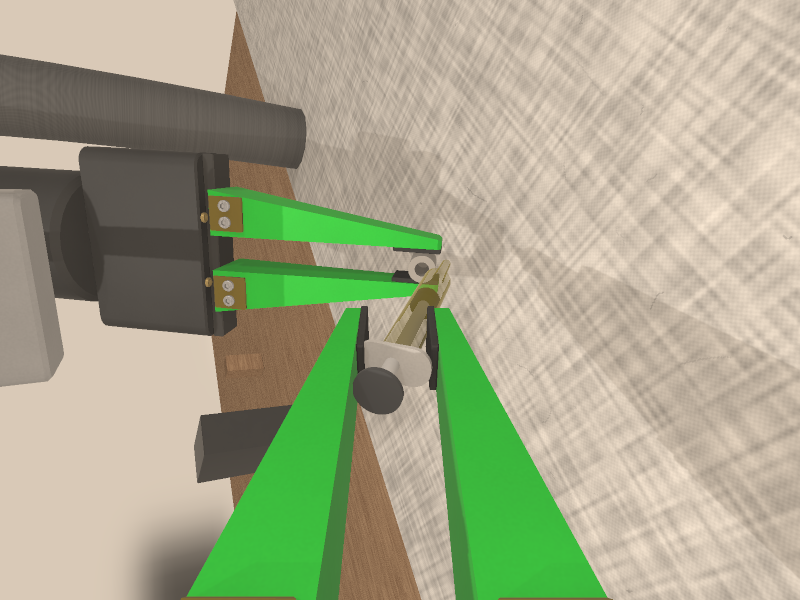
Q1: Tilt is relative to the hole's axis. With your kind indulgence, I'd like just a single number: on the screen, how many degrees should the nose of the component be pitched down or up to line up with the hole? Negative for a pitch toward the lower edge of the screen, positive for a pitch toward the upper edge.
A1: -7°

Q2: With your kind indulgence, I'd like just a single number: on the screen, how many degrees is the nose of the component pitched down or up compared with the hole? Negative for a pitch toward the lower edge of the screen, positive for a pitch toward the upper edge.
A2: +7°

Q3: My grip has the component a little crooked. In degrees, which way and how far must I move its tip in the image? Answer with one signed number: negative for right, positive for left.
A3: 10°

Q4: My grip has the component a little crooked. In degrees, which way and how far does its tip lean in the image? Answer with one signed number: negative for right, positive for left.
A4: -10°

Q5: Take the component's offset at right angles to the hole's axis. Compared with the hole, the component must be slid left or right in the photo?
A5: Left

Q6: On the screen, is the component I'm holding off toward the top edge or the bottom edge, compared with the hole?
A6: top

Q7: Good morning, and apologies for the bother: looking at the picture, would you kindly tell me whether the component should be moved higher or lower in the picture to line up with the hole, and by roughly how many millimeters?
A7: Lower, by 3.5 mm

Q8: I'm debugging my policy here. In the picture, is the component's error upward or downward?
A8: Upward
